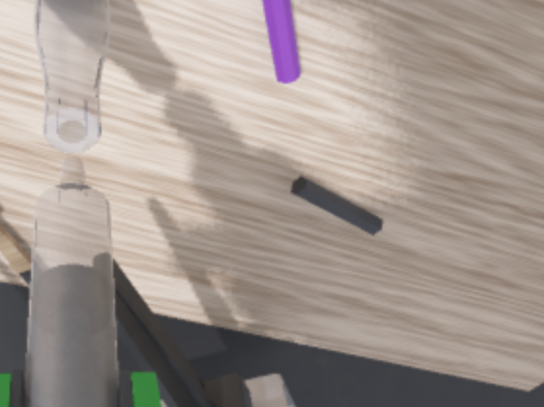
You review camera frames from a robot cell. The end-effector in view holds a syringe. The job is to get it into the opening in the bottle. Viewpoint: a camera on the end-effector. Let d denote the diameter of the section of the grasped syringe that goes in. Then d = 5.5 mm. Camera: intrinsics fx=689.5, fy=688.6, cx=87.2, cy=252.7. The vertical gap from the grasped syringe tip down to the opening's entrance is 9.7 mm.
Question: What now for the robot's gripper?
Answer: It's lined up and straight, so guide it straight in.
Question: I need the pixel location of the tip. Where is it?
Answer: x=72, y=164
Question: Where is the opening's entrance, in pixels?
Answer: x=72, y=132
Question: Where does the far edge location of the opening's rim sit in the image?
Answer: x=72, y=143
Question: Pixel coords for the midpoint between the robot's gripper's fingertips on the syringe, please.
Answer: x=71, y=391
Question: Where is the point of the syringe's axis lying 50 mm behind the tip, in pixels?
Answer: x=71, y=388
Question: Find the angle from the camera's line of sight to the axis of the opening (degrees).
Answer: 38.9°
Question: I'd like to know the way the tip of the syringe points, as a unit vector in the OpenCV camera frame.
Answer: [-0.01, -0.76, 0.65]
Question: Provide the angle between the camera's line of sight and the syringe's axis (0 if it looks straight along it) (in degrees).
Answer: 41.9°
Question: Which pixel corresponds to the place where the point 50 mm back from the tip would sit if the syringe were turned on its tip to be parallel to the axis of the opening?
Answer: x=73, y=387
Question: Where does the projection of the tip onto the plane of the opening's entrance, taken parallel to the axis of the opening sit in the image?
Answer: x=72, y=133
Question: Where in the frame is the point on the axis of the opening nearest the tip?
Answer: x=72, y=163
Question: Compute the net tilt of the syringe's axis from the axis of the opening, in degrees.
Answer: 0.4°
